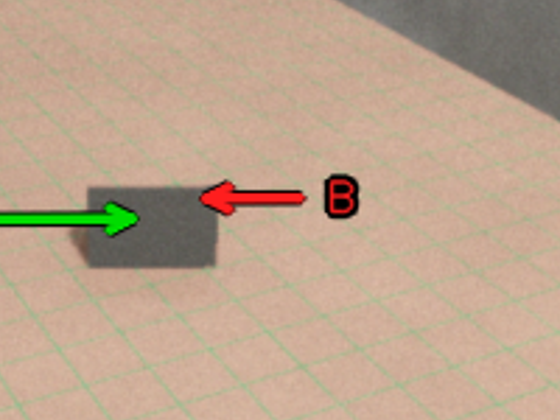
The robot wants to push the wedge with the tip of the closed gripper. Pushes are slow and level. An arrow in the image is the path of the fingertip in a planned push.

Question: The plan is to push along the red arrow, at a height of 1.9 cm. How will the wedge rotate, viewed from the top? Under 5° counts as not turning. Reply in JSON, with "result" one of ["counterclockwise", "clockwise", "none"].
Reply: {"result": "clockwise"}
